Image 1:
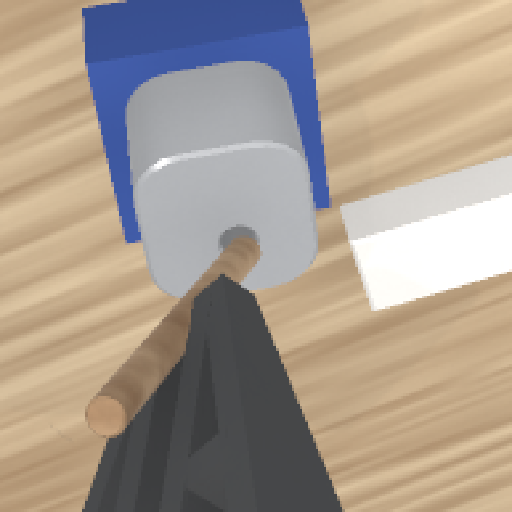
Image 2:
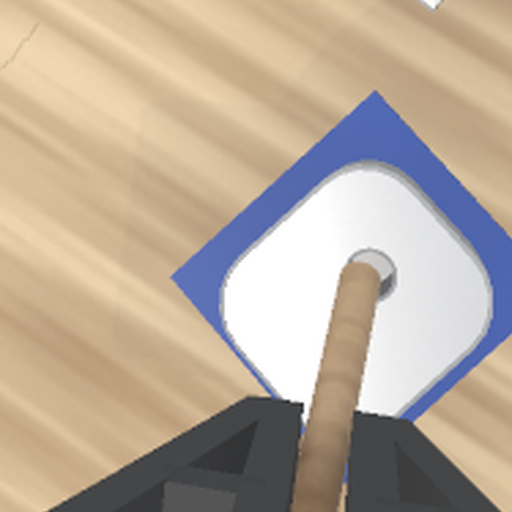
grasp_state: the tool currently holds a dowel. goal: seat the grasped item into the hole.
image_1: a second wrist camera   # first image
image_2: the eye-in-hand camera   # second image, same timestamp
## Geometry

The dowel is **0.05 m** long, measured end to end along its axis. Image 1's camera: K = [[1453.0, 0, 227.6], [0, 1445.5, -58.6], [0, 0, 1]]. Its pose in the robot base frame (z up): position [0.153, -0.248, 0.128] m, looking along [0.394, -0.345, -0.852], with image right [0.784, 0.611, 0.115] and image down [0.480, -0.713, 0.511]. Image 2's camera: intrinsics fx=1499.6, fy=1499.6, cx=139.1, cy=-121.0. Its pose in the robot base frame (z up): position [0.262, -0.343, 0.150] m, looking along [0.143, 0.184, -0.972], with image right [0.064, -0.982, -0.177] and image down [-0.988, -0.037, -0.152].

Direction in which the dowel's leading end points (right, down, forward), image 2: [0.26, -0.40, 0.88]
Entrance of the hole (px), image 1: (238, 242)
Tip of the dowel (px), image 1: (245, 250)
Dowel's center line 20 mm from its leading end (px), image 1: (198, 306)
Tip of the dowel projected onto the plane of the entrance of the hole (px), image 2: (361, 273)
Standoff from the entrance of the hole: 2.3 mm
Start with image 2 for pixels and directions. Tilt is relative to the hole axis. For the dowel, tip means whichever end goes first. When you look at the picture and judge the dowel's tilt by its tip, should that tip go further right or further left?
The tip should go further left.
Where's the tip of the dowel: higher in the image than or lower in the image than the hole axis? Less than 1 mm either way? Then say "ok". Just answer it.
ok
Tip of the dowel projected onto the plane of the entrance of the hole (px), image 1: (243, 238)
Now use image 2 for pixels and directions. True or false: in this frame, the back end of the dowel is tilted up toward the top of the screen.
False
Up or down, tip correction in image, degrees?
Down 32°
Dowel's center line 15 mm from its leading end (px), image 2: (339, 379)
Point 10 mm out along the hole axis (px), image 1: (248, 298)
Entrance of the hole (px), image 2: (370, 275)
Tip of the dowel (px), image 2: (360, 276)
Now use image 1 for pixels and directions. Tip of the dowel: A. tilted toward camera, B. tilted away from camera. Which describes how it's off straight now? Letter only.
B
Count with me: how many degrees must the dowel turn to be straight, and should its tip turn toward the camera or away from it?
28 degrees, toward the camera.
